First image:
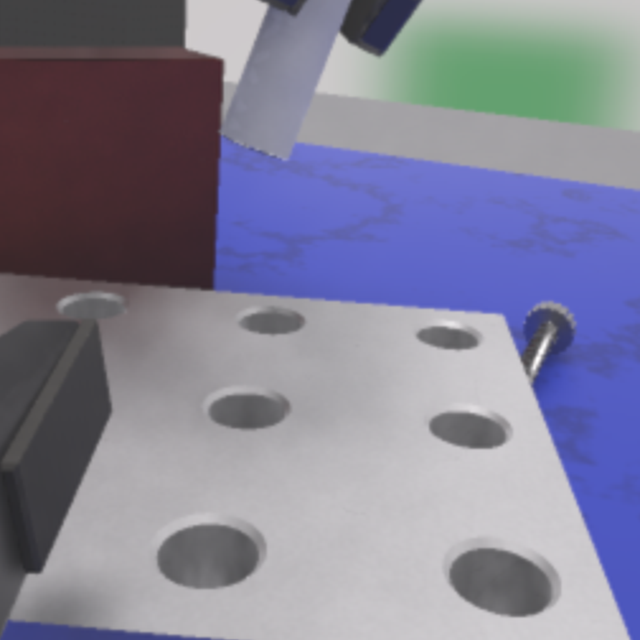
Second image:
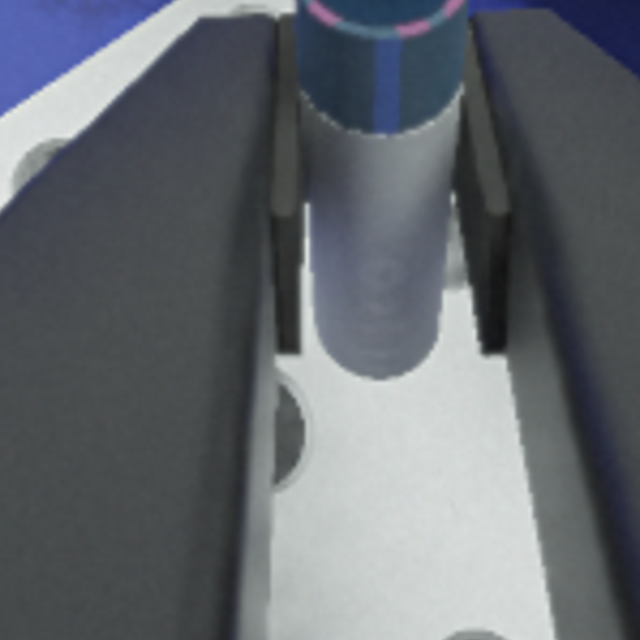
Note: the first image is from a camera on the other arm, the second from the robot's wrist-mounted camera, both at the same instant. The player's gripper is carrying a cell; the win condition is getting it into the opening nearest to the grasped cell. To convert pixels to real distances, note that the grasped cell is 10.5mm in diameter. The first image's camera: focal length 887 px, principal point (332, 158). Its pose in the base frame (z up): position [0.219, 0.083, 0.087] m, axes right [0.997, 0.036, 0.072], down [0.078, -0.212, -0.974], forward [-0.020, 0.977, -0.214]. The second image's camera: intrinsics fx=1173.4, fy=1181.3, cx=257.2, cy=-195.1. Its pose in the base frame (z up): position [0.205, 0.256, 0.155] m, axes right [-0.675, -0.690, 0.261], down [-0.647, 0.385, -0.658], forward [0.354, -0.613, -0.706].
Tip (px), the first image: (253, 147)
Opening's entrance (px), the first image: (246, 406)
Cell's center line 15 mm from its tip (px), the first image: (291, 48)
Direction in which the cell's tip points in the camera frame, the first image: [-0.37, 0.93, 0.06]
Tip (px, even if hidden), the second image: (376, 316)
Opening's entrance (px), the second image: (256, 426)
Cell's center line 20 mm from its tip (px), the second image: (378, 185)
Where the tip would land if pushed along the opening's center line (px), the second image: (254, 447)
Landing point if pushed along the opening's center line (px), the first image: (239, 400)

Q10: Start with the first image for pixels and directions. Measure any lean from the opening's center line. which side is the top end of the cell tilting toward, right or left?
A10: right

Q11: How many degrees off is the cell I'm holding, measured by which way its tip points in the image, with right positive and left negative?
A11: -18°

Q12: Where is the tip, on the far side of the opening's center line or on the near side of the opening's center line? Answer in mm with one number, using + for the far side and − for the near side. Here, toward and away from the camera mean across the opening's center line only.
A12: +2

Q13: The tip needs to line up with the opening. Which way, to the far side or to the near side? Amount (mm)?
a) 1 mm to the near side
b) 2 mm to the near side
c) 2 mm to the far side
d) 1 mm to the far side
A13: b

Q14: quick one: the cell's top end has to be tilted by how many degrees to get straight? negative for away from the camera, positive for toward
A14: +7°

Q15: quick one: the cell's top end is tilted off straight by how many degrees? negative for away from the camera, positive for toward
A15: -7°

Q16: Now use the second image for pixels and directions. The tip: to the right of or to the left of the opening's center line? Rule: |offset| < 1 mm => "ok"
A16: ok
